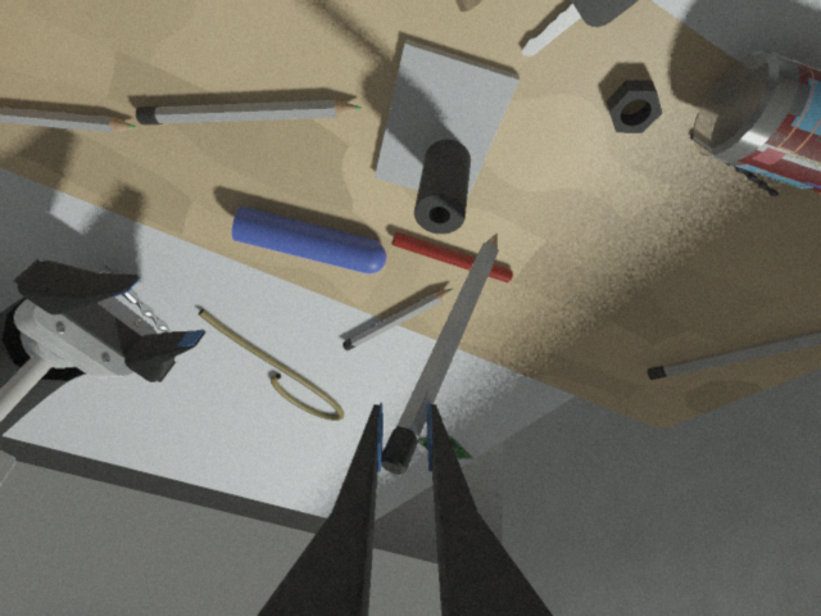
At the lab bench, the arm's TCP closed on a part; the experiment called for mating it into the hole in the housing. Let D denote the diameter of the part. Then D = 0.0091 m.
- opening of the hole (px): (439, 215)
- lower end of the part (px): (496, 233)
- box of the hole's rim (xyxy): [428, 206, 450, 223]
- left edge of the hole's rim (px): (428, 214)
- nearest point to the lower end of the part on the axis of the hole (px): (439, 215)
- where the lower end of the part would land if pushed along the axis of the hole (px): (496, 233)
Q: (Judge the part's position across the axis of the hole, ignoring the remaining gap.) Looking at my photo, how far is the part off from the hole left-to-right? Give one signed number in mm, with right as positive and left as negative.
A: +26.9 mm
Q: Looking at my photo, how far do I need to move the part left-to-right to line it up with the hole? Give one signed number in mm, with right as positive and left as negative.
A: -26.9 mm
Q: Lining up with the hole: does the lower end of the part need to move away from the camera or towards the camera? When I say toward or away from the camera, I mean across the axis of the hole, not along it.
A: towards
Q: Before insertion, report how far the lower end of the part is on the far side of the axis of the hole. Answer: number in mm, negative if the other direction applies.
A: 8.4
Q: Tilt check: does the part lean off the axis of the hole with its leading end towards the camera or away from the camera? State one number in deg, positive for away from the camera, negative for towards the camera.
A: 4
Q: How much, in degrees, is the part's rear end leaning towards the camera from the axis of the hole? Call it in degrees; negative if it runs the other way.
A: 4
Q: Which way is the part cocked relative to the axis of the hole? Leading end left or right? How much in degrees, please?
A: 14 degrees right
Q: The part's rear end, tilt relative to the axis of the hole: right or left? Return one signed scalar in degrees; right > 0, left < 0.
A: -14
